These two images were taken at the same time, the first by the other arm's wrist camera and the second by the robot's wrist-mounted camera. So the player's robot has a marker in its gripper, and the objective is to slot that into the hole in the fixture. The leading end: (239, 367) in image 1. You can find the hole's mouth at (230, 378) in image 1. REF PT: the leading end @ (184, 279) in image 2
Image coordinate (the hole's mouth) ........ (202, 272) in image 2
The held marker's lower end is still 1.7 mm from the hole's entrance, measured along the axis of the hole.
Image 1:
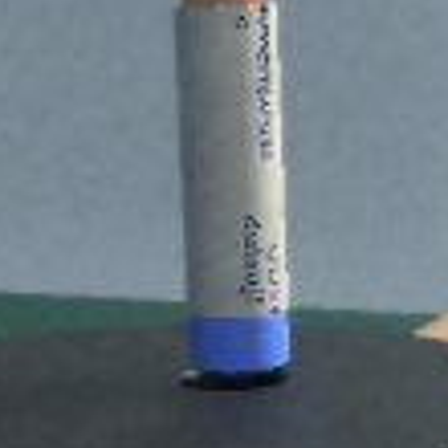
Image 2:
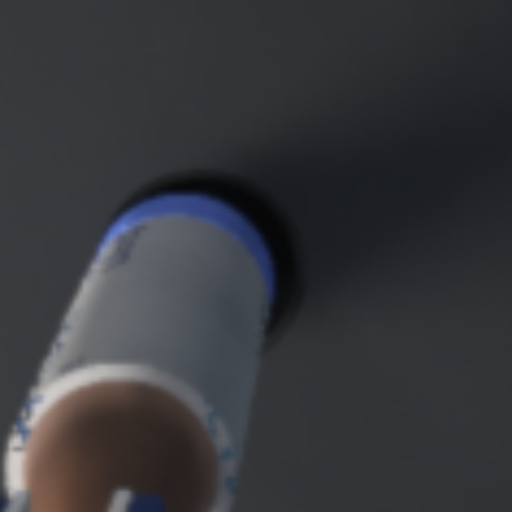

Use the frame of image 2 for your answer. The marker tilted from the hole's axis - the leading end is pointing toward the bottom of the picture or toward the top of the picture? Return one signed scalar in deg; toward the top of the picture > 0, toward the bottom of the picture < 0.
1

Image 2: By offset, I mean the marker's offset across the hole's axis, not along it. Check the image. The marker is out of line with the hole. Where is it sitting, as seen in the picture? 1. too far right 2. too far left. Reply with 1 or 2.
2

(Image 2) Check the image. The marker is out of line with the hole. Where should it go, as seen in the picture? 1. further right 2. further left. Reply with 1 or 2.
1
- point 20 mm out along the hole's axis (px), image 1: (225, 257)
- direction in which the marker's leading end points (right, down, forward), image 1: [0.06, 0.98, 0.18]
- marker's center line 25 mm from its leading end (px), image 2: (161, 350)
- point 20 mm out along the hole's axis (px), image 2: (184, 324)
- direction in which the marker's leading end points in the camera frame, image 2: [-0.02, -0.24, 0.97]
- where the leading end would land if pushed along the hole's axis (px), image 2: (186, 274)
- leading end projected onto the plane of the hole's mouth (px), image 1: (239, 377)
